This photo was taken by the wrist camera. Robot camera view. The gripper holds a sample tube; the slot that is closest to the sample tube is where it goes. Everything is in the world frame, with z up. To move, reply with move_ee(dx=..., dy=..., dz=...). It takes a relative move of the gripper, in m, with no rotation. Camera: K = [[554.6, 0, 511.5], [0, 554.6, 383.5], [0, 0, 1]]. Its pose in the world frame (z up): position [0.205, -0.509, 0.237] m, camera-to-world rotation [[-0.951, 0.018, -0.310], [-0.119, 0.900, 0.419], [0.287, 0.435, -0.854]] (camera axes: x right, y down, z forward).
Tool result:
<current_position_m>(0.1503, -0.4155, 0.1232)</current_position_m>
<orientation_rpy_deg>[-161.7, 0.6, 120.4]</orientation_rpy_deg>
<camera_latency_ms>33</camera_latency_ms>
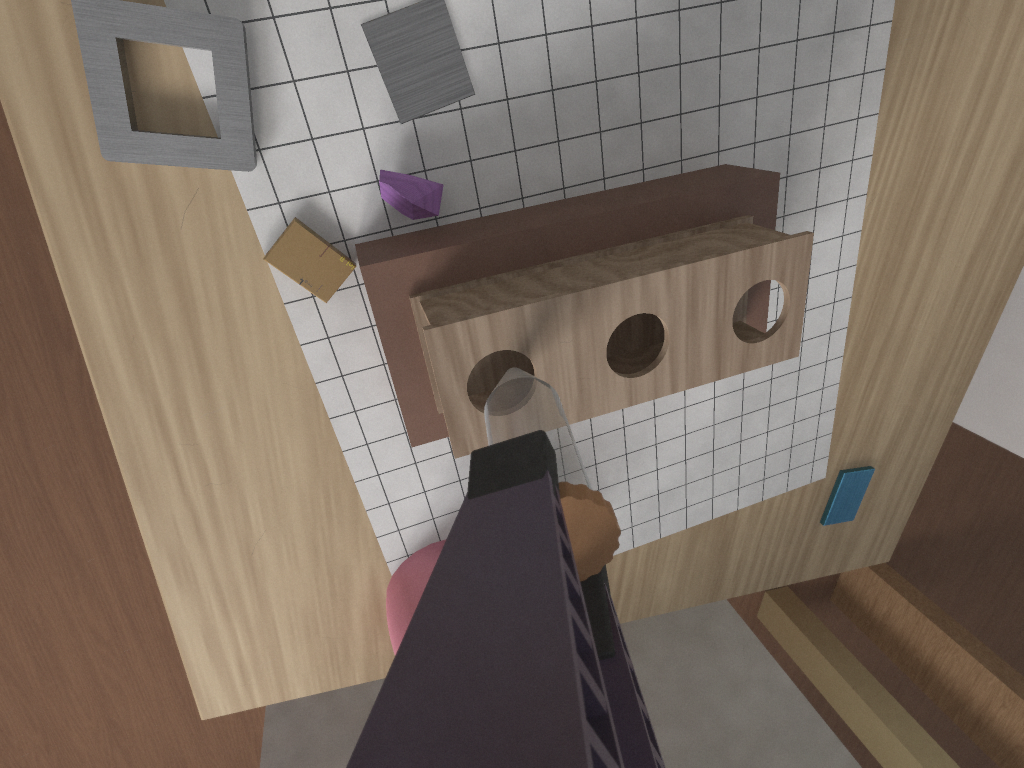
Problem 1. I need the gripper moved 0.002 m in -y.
move_ee(dx=0.0000, dy=-0.0020, dz=0.0000)
